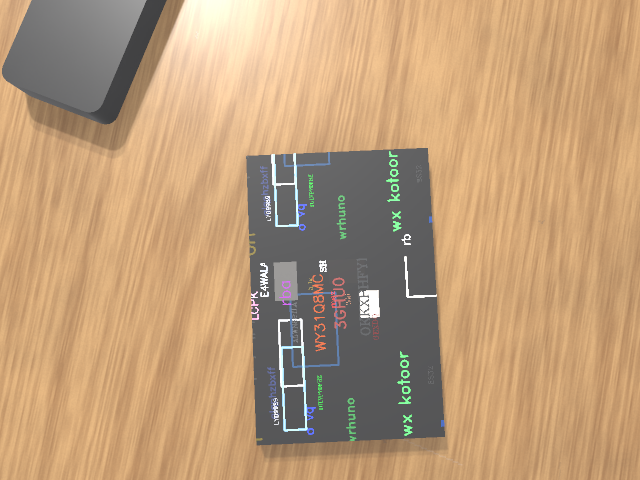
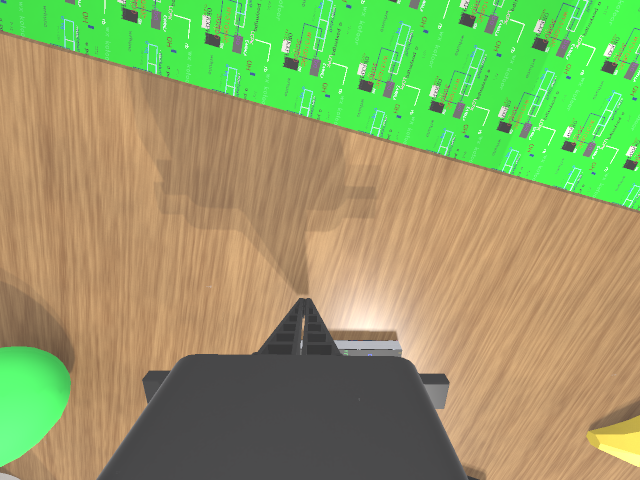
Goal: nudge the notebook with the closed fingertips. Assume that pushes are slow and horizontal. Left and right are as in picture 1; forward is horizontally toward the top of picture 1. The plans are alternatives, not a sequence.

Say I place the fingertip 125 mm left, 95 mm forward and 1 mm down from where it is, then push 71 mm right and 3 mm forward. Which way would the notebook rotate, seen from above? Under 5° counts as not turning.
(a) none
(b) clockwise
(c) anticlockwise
a

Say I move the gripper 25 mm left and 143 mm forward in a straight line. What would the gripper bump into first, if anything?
The notebook
